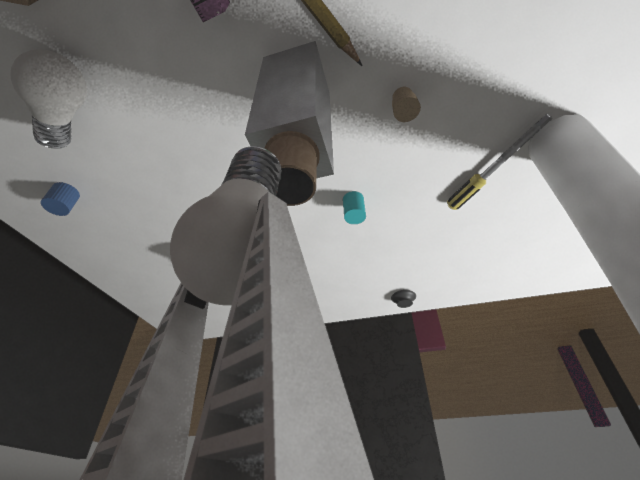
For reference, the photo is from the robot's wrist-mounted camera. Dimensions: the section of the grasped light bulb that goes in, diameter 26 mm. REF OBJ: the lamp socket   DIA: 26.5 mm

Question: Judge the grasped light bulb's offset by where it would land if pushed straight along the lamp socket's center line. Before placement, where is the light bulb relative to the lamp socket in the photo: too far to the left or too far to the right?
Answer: It's too far to the left.

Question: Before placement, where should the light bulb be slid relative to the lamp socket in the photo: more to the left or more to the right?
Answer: It should be slid more to the right.

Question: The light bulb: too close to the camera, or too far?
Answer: Too close

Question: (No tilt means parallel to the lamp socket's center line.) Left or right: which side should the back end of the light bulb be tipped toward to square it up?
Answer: Right

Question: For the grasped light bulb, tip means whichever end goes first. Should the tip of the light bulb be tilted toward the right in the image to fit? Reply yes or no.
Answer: no
